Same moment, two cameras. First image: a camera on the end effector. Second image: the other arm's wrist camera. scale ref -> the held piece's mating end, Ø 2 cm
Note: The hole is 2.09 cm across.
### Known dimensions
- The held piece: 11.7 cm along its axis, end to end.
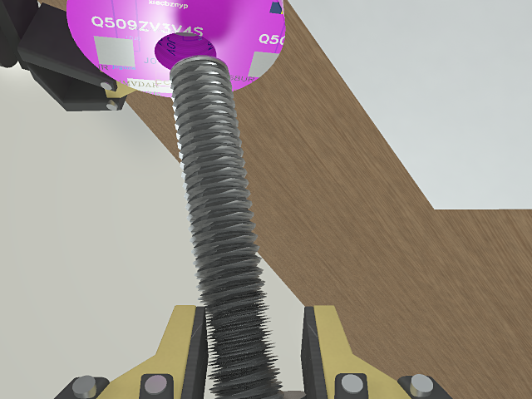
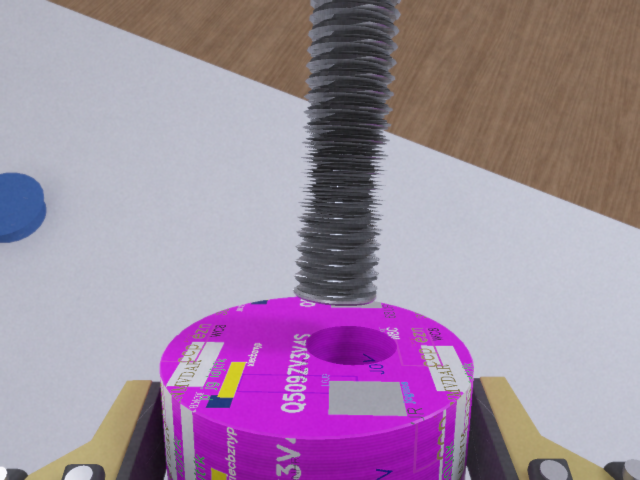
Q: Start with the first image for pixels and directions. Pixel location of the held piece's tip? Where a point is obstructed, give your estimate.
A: (199, 71)

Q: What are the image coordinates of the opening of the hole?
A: (185, 54)

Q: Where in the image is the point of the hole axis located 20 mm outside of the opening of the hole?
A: (185, 103)

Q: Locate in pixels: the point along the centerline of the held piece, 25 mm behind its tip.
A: (209, 140)

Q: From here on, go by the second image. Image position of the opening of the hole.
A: (350, 343)

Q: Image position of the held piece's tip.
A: (334, 296)

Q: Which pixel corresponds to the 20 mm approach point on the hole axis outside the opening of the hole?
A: (352, 259)

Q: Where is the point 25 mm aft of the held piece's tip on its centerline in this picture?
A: (342, 188)

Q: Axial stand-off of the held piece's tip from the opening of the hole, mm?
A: 9.9 mm

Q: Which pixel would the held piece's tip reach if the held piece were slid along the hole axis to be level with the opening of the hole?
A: (334, 336)

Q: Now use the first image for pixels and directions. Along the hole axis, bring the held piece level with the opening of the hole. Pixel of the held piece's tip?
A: (199, 47)

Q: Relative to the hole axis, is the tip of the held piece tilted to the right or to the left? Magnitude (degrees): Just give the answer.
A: 7° left

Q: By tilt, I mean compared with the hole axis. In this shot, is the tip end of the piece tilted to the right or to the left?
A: It's tilted to the left.

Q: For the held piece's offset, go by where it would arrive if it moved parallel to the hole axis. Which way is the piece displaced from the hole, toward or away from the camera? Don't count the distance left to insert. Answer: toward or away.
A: toward

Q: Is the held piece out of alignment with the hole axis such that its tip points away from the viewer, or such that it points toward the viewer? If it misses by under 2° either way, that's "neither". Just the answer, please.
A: Toward

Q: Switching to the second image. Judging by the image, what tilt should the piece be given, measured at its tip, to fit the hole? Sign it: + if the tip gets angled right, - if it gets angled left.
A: 3°

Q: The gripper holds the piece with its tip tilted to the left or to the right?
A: The tip is tilted to the left.

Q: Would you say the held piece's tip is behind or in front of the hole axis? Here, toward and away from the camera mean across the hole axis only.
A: Behind

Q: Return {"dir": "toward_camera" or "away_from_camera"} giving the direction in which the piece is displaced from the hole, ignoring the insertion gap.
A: {"dir": "away_from_camera"}
